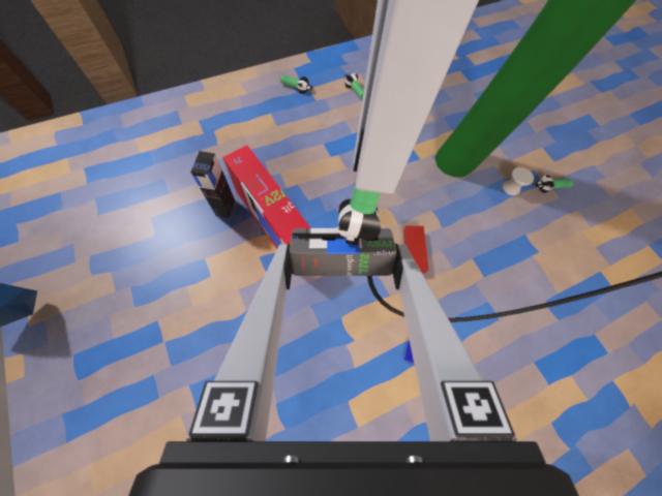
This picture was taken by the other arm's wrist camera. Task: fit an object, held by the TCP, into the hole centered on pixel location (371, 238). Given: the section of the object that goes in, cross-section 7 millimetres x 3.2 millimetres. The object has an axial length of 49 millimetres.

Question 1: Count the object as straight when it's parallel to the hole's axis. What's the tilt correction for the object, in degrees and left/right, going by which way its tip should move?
11° right
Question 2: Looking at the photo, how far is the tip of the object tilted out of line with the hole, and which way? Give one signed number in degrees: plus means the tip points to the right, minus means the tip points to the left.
-11°
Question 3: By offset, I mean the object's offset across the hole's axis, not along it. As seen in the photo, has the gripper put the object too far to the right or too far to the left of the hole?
It has put it too far to the left.
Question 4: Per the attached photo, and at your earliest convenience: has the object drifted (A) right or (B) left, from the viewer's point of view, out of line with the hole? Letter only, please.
B
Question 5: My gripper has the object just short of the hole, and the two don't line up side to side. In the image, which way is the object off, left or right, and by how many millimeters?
Left, 9.7 mm
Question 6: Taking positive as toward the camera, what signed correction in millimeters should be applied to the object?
-6.9 mm
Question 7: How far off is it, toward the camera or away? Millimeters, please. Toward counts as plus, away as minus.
+6.9 mm
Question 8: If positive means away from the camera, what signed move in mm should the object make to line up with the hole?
+6.9 mm
